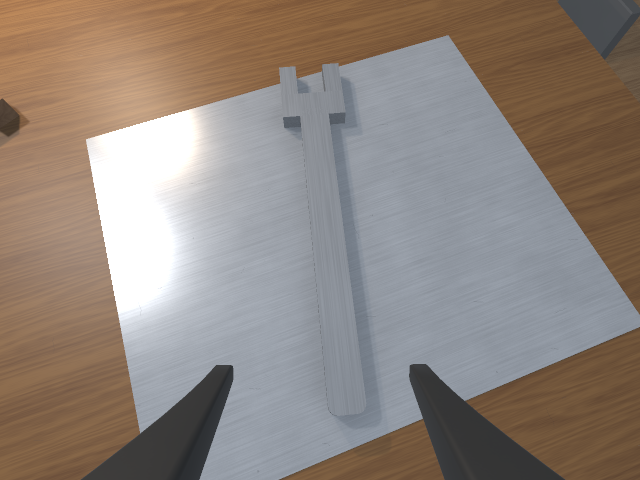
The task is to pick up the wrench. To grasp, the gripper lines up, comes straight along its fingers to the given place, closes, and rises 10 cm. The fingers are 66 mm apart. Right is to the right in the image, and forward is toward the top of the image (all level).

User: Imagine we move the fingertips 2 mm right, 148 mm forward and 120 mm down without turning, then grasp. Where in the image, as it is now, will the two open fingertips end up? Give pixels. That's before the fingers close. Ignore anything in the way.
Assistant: [280, 189] and [365, 189]

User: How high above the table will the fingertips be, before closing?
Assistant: 11 mm

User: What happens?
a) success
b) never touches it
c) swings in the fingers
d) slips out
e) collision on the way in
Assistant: a

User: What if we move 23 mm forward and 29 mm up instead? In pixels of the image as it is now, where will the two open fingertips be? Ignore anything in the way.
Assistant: [222, 292] and [420, 291]

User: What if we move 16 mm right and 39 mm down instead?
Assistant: [284, 380] and [427, 380]
